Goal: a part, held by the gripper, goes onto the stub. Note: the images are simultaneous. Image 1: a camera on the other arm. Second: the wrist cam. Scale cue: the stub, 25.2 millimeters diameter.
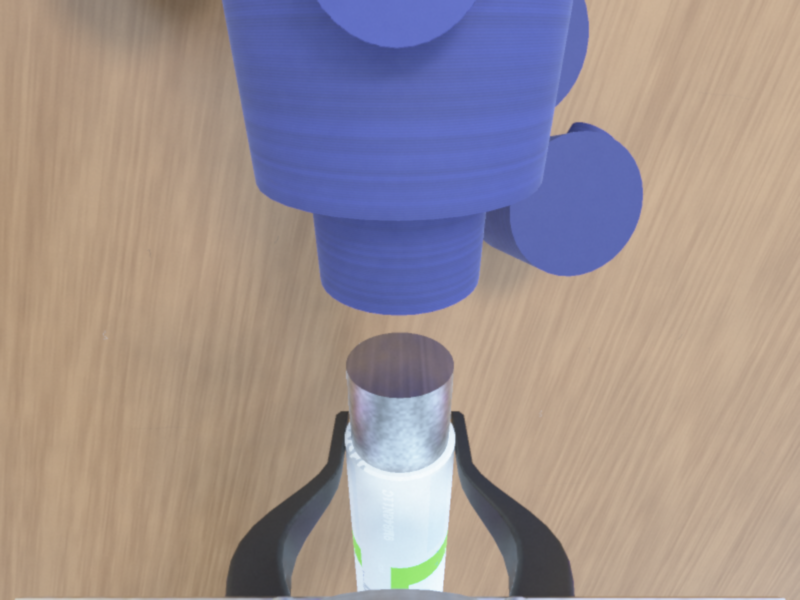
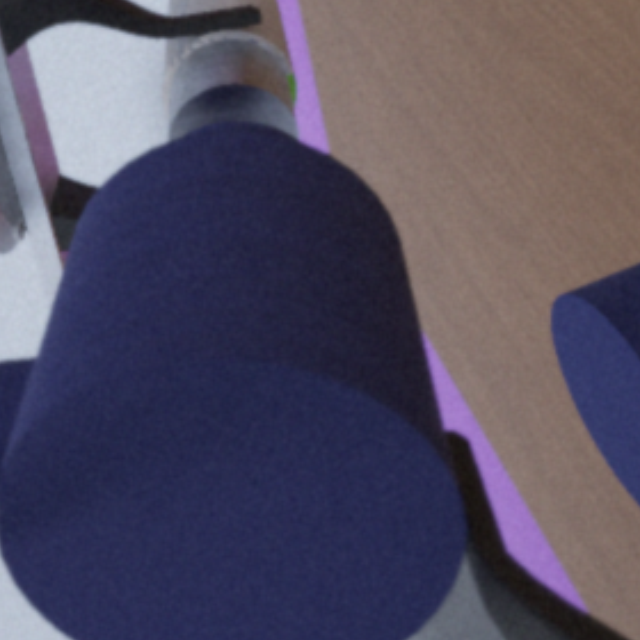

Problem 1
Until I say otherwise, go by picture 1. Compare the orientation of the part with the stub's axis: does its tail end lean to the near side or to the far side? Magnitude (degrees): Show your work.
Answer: Leading end at (399, 272)
30 mm back along its center line: (398, 117)
If it were straight, that would be at (399, 116)
The difference has a component of 1.1 px to the near side
At about 0.6 px/mm, that's 1.1 / 0.6 = 1.8 mm
Its tail end leans asin(1.8 / 30) = 3° that way, so its leading end points to the far side
Answer: Near side, 3°
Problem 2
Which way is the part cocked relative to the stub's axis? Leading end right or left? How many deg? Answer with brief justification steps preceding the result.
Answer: Leading end at (399, 272)
30 mm back along its center line: (398, 117)
If it were straight, that would be at (399, 116)
The difference has a component of 1.0 px left
At about 5.78 px/mm, that's 1.0 / 5.78 = 0.2 mm
Its tail end leans asin(0.2 / 30) = 0° that way
Answer: 0°
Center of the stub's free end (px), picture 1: (400, 361)
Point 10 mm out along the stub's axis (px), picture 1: (400, 325)
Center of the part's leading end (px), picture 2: (238, 206)
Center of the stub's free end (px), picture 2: (233, 144)
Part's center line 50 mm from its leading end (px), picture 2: (230, 413)
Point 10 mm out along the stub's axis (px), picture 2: (235, 169)
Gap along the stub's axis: 23.0 mm
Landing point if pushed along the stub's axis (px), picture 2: (233, 144)
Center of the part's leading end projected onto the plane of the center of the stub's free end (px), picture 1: (399, 361)
